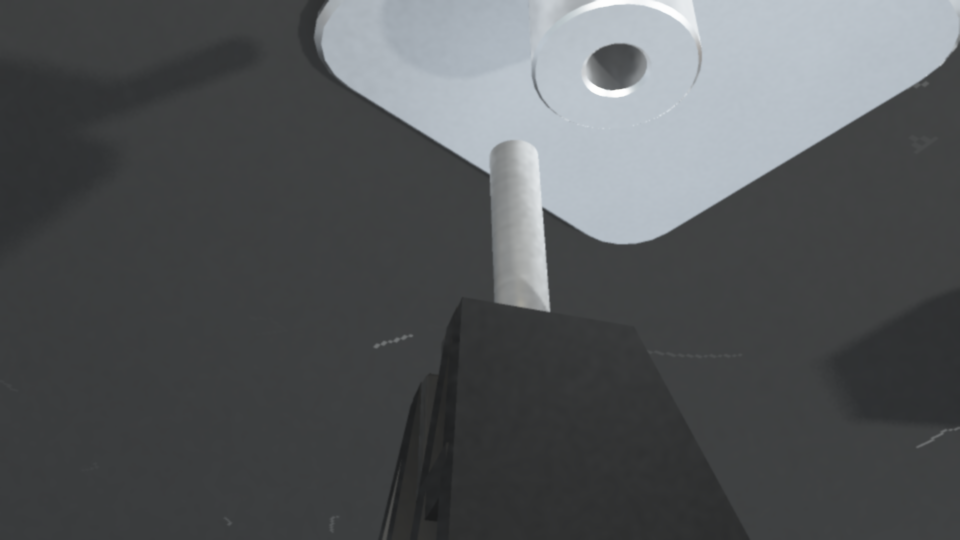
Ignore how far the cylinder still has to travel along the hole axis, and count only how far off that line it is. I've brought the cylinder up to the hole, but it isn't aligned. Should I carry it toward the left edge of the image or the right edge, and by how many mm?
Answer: The right edge, 11 mm
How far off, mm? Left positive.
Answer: 11 mm
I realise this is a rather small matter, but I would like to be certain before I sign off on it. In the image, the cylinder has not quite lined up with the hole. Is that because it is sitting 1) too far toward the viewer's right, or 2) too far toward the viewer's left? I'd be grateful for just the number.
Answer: 2
